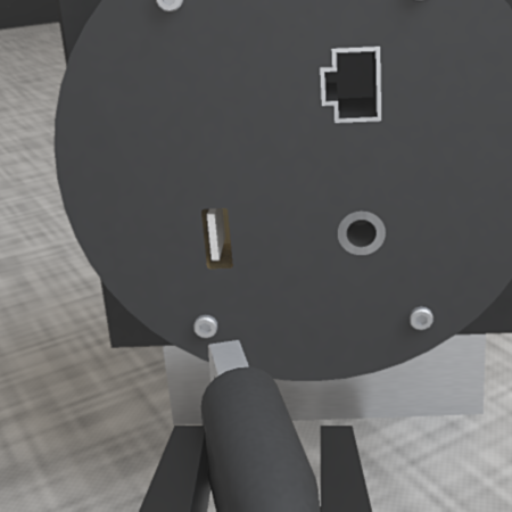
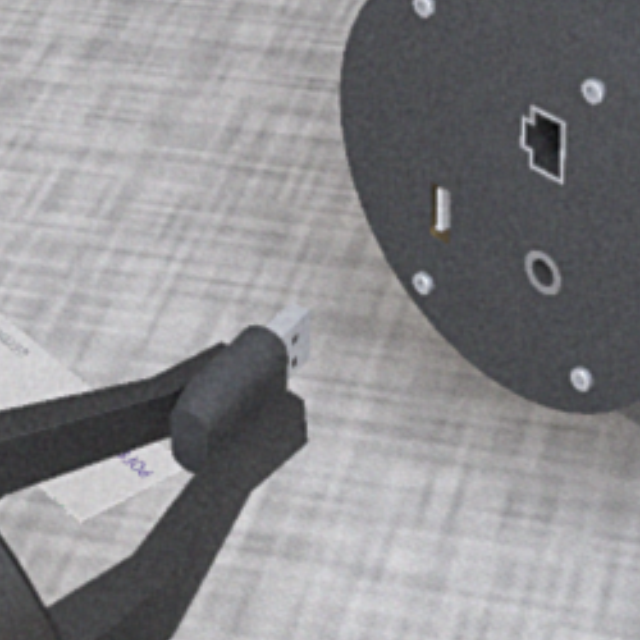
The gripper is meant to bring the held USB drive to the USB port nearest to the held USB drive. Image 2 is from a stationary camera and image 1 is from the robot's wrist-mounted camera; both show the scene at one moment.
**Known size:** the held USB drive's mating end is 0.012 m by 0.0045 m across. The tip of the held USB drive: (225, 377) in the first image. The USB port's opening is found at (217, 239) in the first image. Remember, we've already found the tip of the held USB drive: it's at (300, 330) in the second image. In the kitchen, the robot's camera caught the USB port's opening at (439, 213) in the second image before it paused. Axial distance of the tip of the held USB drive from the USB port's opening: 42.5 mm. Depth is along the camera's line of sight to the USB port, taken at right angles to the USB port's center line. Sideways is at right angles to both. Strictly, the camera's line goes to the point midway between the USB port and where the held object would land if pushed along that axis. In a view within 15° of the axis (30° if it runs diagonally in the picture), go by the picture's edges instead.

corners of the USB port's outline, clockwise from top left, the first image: (200, 209), (227, 208), (233, 268), (207, 269)
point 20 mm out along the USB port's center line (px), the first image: (202, 286)
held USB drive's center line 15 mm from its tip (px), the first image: (245, 439)
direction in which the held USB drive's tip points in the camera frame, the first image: [-0.27, -0.35, 0.90]
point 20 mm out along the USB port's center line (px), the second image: (365, 253)
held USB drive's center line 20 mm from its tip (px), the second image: (242, 388)
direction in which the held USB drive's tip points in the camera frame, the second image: [0.55, -0.46, 0.70]
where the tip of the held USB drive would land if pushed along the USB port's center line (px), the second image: (461, 240)
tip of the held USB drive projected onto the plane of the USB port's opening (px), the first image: (250, 254)

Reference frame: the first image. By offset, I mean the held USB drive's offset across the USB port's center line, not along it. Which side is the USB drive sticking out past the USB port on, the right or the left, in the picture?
right

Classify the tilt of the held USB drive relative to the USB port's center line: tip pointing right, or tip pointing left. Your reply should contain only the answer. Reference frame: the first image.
left

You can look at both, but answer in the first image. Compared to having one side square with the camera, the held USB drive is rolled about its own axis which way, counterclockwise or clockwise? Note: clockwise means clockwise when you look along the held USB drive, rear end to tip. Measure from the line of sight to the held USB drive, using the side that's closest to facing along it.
clockwise

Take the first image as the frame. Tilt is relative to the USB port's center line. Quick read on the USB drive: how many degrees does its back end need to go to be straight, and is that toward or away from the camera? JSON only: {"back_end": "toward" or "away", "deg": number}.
{"back_end": "away", "deg": 5}

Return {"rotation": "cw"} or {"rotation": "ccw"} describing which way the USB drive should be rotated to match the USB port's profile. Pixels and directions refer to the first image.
{"rotation": "ccw"}

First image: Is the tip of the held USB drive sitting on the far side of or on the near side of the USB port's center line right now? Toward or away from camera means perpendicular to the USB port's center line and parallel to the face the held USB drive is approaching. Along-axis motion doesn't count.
far side

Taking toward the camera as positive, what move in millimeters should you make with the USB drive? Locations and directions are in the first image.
1.5 mm
